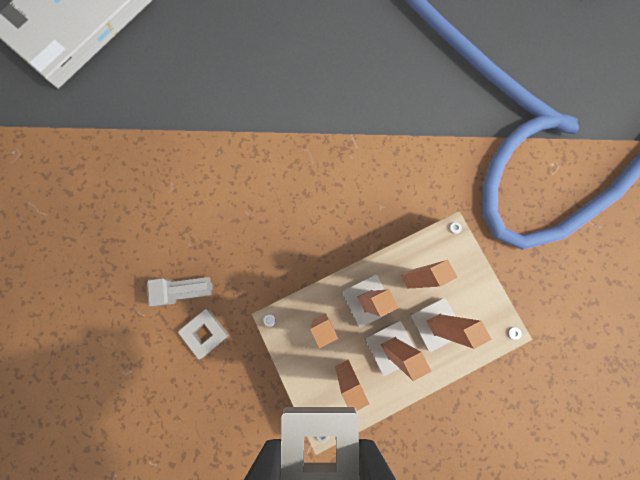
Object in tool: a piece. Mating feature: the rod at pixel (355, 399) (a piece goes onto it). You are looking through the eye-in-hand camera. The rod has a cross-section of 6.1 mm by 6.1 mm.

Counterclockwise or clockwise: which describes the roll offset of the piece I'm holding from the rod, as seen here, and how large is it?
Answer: Clockwise, 26°.

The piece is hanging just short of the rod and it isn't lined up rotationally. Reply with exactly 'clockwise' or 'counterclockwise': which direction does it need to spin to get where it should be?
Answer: counterclockwise

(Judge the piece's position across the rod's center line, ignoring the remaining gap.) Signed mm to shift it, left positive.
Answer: -10.4 mm

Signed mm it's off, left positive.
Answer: 10.4 mm

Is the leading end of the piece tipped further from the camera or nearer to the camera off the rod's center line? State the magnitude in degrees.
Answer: 1° nearer
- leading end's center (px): (319, 445)
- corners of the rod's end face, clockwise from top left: (341, 394), (360, 384), (369, 404), (350, 414)
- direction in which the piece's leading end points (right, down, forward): [0.00, 0.14, 0.99]
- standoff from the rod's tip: 25.3 mm
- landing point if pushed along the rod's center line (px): (319, 407)
